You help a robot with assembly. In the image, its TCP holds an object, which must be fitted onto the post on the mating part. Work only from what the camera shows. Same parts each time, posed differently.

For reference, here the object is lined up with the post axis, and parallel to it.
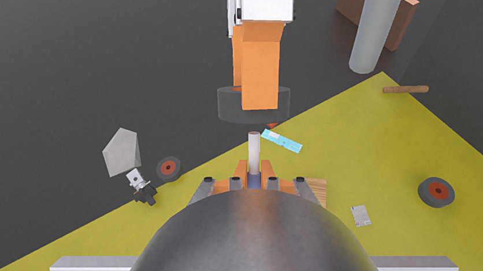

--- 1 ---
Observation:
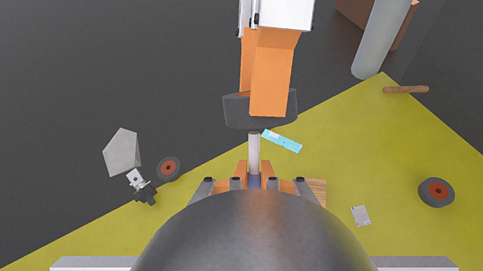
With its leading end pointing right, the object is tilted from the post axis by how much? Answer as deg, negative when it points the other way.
+6

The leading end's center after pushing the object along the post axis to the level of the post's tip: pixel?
(261, 134)

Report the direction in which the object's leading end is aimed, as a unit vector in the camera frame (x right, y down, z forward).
[0.10, 0.96, 0.24]

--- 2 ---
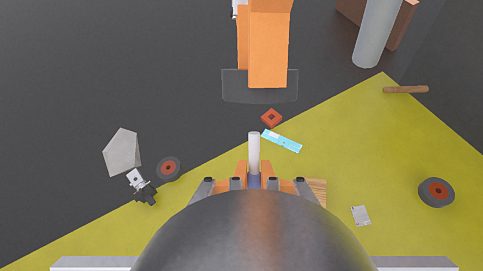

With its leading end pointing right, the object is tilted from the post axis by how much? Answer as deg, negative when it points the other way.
0

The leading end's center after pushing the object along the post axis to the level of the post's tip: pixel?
(259, 135)

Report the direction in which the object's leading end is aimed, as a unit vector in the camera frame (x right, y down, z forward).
[0.00, 0.97, 0.26]

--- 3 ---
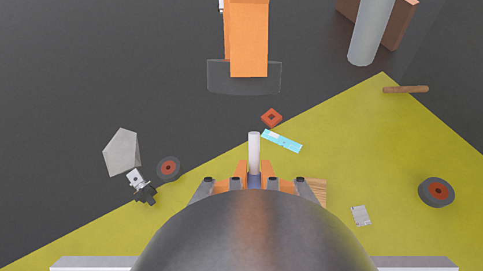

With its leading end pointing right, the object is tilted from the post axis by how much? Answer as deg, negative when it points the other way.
-2

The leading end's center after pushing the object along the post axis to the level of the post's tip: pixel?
(244, 132)

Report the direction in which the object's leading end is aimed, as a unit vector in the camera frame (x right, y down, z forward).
[-0.04, 0.95, 0.31]

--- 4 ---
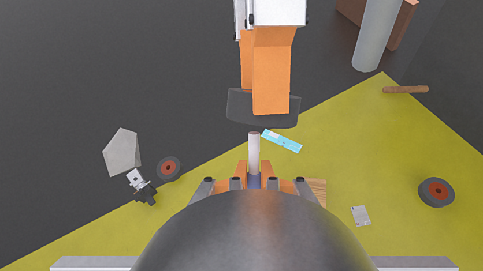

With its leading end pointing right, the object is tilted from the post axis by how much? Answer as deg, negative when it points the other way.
-7

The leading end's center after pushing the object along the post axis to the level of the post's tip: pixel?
(261, 134)

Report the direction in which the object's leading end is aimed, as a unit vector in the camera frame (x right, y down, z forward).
[-0.12, 0.97, 0.21]

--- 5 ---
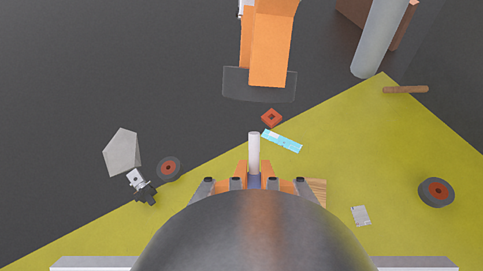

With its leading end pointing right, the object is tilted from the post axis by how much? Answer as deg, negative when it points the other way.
-5

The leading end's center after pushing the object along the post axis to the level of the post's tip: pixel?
(258, 133)

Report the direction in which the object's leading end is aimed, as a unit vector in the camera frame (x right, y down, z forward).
[-0.08, 0.96, 0.26]

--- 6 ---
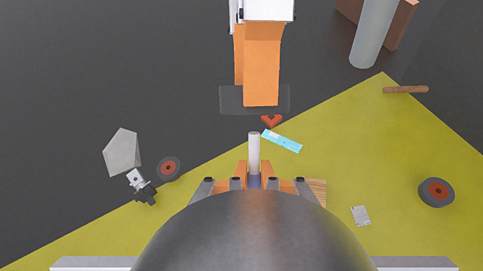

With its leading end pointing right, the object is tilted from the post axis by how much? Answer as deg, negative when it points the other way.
+1

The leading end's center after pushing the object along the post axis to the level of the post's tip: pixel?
(255, 131)

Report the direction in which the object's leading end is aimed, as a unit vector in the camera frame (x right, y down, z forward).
[0.03, 0.99, 0.16]
